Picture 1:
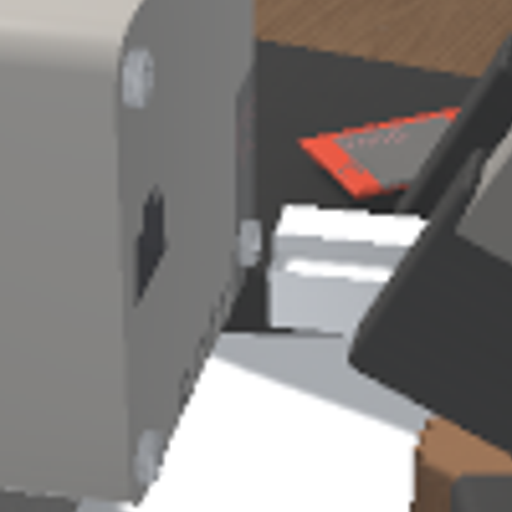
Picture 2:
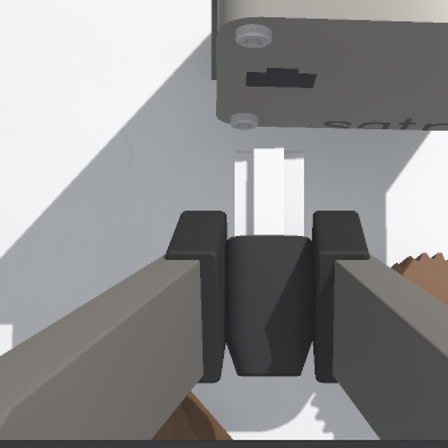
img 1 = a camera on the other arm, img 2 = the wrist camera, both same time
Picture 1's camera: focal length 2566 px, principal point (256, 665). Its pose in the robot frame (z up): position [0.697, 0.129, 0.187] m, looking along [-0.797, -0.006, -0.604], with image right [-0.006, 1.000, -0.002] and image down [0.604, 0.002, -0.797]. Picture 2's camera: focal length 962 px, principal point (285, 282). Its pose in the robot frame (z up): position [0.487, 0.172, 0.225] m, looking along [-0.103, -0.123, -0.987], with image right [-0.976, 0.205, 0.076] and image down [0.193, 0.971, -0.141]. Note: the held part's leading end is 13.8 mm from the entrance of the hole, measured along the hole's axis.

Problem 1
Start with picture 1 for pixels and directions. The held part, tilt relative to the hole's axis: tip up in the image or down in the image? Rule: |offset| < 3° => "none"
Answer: none
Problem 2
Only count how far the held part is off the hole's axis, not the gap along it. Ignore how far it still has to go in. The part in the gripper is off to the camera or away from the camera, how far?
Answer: To the camera, 1.9 mm.
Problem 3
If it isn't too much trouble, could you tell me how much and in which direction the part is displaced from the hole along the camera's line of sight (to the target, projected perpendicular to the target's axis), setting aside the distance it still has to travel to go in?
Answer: 1.9 mm toward the camera
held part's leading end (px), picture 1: (279, 266)
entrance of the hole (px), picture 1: (150, 247)
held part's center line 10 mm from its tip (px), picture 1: (378, 276)
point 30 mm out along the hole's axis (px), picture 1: (443, 277)
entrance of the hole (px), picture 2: (280, 80)
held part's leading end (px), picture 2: (269, 156)
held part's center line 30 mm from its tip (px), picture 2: (269, 330)
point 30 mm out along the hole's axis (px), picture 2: (280, 249)
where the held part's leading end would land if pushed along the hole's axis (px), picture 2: (269, 79)
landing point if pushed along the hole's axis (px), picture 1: (145, 252)
